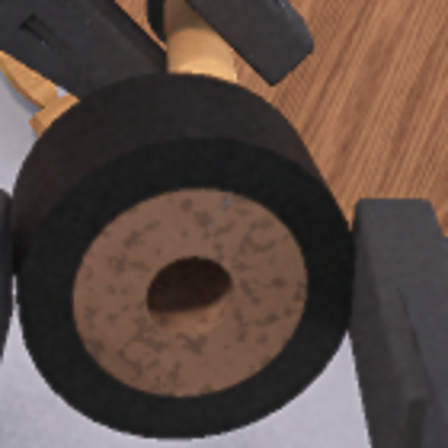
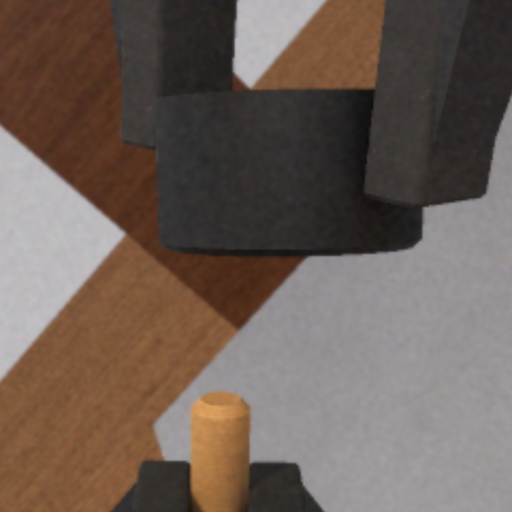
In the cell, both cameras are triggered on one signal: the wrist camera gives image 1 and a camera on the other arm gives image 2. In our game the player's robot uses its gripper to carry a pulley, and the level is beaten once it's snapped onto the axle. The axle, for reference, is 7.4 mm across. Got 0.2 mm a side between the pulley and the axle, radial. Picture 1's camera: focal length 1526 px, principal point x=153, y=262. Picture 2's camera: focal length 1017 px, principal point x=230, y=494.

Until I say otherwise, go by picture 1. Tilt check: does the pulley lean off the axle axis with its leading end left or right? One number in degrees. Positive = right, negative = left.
-6.8
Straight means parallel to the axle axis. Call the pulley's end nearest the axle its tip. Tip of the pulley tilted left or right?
Left
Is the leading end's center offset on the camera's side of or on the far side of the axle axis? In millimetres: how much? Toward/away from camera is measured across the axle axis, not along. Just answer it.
6 mm to the far side
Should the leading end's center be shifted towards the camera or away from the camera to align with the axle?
Towards
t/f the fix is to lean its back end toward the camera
true
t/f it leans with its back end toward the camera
false
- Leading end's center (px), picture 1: x=164, y=216
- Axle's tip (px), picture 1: x=204, y=95
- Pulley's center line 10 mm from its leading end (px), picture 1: x=180, y=264
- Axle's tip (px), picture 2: x=220, y=398
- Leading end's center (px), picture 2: x=289, y=246
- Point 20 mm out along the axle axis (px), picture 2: x=223, y=232
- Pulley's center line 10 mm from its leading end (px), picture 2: x=289, y=155
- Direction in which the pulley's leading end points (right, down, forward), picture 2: [0.01, 0.95, 0.30]
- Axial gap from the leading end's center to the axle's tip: 18 mm
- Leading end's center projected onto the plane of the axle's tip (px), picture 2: x=283, y=395
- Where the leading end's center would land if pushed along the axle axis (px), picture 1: x=162, y=153
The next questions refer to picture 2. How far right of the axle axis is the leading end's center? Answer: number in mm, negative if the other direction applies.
+8
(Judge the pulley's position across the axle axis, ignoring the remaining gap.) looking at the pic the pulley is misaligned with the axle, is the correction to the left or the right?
to the left
